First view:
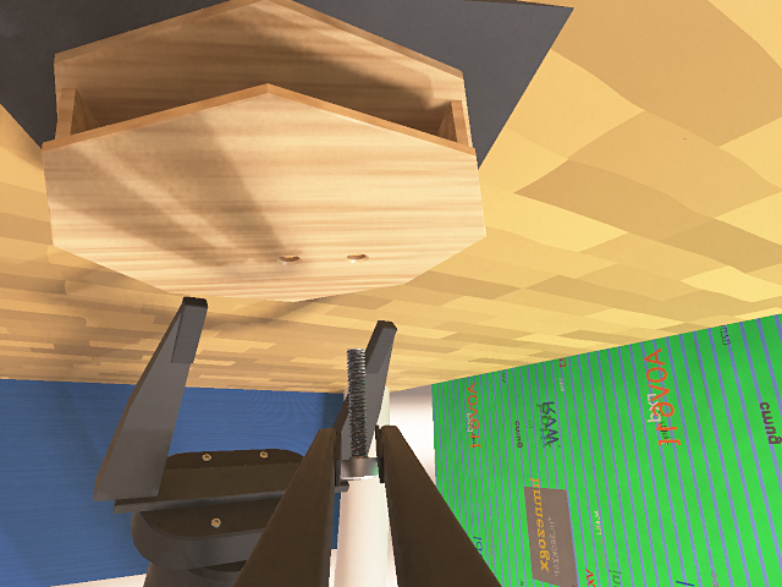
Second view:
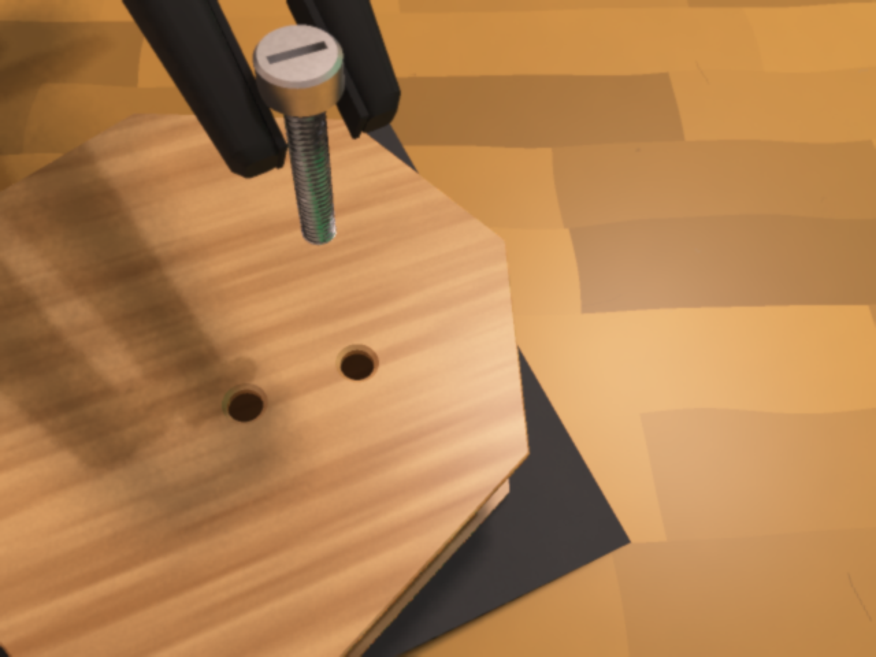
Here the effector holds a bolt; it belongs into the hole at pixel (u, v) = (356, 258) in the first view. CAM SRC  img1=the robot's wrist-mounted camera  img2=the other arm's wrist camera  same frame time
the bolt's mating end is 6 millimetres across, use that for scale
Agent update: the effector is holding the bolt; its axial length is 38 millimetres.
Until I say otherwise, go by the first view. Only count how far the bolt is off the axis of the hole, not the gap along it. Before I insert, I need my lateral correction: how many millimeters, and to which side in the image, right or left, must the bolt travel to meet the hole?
2.6 mm, right
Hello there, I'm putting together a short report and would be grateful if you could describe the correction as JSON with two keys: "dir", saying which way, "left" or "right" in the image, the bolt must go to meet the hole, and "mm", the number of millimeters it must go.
{"dir": "right", "mm": 2.6}
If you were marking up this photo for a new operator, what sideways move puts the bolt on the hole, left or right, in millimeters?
Right, 2.6 mm
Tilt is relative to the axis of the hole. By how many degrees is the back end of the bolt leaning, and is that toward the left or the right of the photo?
2°, toward the left.
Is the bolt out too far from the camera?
No
